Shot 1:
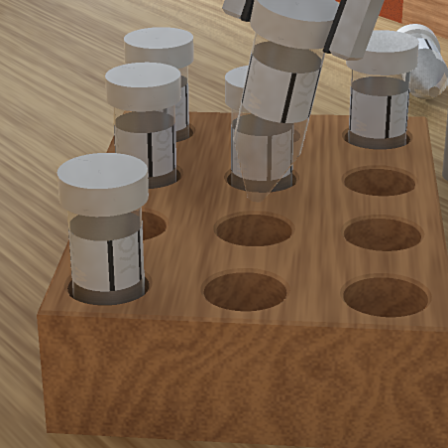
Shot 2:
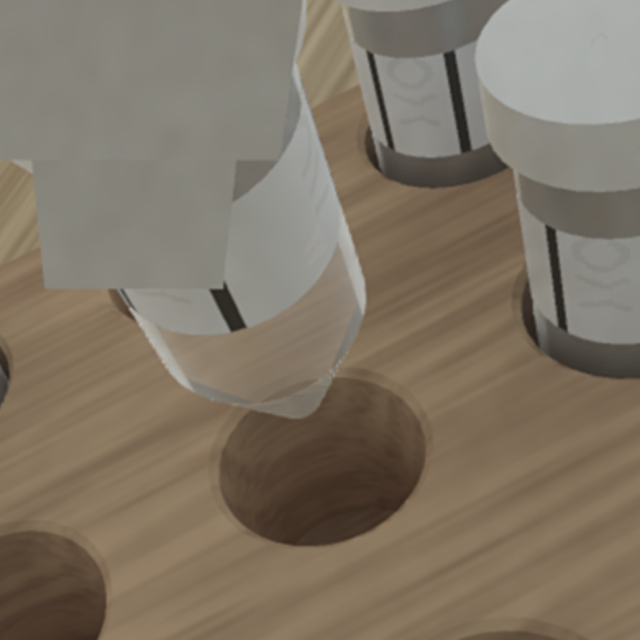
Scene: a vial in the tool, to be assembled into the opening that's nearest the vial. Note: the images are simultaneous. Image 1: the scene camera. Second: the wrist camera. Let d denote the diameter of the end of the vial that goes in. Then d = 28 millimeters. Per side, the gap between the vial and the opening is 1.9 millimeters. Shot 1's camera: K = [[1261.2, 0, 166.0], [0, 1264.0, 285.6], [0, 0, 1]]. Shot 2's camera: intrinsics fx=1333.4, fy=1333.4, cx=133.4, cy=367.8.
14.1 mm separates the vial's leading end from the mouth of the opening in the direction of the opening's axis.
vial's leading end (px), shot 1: [255, 197]
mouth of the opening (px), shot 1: [254, 228]
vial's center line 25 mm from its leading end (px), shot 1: [267, 144]
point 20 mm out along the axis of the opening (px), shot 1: [254, 184]
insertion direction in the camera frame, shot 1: [0.02, 0.88, 0.48]
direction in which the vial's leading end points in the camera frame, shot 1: [-0.15, 0.81, 0.56]
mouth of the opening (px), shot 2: [318, 452]
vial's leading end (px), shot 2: [297, 396]
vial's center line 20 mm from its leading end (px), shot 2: [266, 327]
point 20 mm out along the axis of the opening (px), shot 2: [288, 368]
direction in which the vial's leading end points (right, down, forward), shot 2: [0.31, 0.47, 0.82]
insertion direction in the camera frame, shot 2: [0.31, 0.64, 0.70]
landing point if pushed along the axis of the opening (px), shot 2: [318, 455]
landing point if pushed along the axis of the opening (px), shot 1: [255, 228]
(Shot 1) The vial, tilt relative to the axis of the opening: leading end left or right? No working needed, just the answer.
left
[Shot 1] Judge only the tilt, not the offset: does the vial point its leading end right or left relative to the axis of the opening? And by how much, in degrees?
10.5° left
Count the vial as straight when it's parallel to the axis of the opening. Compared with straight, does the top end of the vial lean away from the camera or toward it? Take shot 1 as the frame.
toward
